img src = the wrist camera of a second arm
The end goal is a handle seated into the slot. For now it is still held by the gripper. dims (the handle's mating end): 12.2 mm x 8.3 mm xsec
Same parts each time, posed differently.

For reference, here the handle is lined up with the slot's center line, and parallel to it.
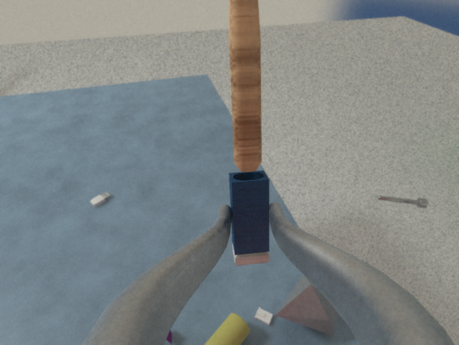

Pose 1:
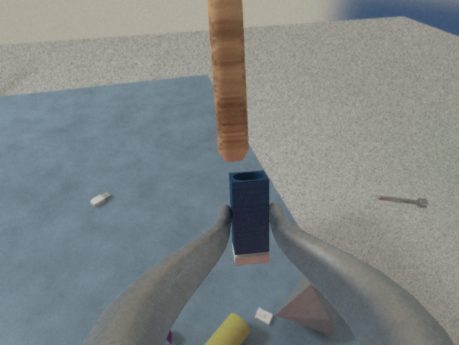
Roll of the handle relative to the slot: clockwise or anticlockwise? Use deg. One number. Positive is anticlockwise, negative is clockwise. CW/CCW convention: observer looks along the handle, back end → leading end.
0

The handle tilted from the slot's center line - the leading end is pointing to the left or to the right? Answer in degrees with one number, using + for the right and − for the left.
+1

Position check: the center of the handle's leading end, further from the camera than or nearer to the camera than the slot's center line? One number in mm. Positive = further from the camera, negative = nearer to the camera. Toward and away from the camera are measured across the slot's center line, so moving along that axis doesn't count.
-11

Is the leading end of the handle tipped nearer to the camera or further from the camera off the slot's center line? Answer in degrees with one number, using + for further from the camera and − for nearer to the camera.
-2

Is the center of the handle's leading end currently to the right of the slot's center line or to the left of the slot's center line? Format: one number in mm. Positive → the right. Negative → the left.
-6

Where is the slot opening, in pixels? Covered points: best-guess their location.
x=248, y=176

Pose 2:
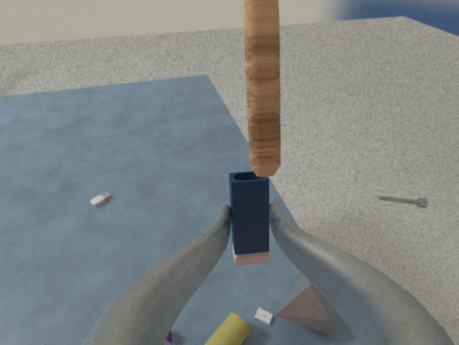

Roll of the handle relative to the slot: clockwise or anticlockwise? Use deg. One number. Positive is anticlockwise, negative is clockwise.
+1

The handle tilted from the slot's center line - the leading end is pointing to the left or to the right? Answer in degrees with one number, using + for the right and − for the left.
+1

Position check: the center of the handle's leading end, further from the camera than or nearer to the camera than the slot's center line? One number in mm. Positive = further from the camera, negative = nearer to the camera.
-14

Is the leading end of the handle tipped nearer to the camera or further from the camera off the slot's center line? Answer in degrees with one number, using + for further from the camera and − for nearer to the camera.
-1

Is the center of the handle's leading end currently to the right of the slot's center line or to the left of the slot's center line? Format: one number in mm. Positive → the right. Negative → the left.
+7

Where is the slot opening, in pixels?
x=248, y=176

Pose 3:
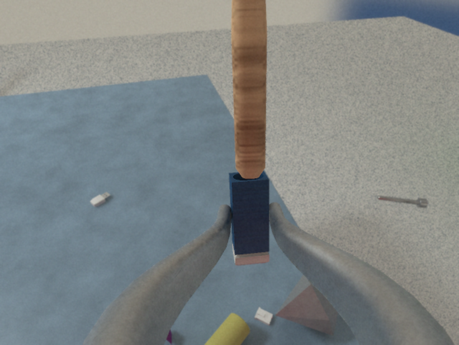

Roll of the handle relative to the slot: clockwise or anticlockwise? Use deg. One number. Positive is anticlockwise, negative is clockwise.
-5

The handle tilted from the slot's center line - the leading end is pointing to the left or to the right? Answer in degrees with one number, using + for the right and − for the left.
-1

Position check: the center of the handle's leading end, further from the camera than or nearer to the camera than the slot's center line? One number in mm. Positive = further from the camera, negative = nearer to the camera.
-9

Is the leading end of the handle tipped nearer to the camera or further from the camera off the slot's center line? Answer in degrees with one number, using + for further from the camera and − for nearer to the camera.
+5

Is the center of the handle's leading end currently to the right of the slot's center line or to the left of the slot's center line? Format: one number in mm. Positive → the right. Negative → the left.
+1

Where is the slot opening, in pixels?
x=248, y=176

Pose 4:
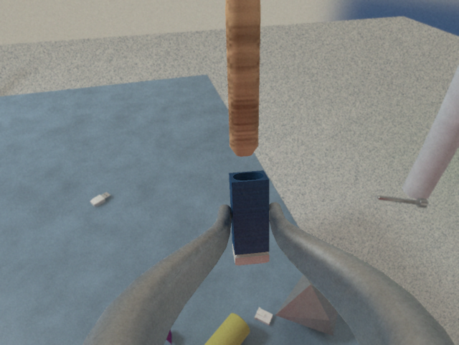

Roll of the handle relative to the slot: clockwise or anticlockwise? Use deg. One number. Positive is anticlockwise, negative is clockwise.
0

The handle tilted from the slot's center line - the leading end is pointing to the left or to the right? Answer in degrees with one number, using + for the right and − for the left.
-1

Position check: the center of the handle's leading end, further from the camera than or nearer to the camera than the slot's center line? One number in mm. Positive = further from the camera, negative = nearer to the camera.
-2

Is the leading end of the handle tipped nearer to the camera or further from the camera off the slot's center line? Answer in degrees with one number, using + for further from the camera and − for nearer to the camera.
+9

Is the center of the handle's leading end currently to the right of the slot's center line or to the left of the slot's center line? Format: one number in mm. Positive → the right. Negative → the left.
-2

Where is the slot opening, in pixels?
x=248, y=176

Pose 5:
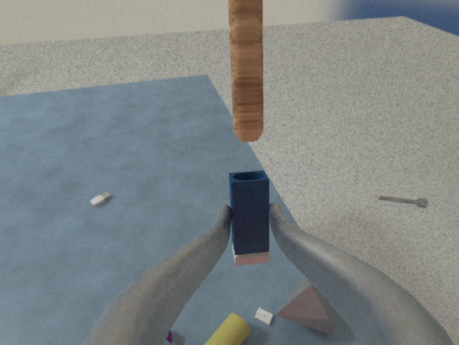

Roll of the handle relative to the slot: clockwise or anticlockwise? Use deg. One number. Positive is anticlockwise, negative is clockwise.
-2

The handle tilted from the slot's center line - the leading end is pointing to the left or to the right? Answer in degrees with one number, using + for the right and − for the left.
0

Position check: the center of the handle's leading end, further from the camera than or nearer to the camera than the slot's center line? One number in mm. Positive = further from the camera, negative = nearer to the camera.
-7

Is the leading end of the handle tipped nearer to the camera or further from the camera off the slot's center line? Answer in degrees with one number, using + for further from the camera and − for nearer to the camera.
-1

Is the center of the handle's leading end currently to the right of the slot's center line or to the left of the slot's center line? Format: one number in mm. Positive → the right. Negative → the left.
+1

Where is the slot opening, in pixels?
x=248, y=176

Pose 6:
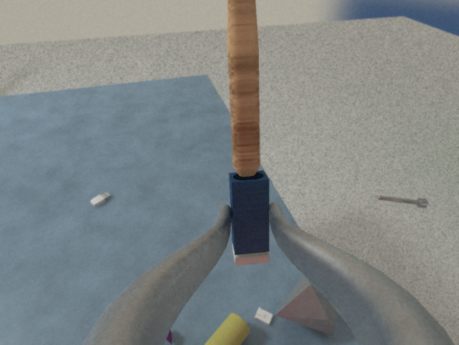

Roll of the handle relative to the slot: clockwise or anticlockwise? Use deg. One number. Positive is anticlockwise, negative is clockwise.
+1

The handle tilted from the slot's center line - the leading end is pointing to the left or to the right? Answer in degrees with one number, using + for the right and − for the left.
0

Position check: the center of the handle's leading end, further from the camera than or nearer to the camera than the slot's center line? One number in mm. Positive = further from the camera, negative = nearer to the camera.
+2

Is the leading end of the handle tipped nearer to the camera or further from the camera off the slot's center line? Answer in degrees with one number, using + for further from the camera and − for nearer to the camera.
+2

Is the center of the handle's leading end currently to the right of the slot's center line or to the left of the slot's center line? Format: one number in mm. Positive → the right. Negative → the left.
-1

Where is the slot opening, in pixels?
x=248, y=176

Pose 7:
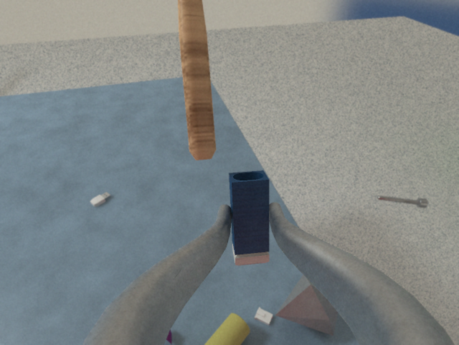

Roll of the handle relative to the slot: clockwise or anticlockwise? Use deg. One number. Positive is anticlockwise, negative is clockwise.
+17

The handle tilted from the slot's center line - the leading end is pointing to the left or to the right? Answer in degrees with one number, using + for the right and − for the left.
+1

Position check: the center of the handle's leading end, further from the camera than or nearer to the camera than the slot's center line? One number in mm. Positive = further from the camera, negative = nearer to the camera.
+5

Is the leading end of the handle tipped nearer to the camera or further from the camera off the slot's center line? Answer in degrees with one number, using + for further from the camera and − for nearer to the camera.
-13

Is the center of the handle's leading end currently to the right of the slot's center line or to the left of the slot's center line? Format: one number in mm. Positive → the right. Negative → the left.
-20

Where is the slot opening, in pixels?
x=248, y=176
